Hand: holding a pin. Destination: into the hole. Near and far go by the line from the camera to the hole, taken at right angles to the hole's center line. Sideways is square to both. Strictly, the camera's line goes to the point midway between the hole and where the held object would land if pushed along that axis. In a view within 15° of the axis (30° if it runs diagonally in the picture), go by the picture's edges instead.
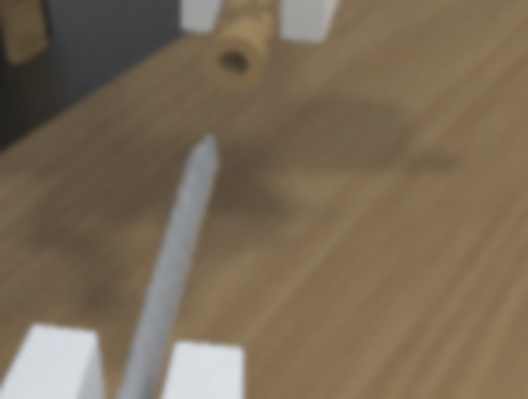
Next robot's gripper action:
It's lined up and straight, so slide it straight in.
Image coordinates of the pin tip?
(211, 135)
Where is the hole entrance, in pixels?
(233, 63)
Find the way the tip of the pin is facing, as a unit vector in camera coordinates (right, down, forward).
[-0.06, -0.57, 0.82]
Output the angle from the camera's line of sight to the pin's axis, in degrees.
36°
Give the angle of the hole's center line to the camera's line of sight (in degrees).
33°
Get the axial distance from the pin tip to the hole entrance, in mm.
15.3 mm
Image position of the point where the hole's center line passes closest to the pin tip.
(211, 136)
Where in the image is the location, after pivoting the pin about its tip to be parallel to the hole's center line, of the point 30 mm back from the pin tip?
(158, 322)
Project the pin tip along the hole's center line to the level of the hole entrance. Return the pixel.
(233, 63)
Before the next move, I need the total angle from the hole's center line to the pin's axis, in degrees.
0°
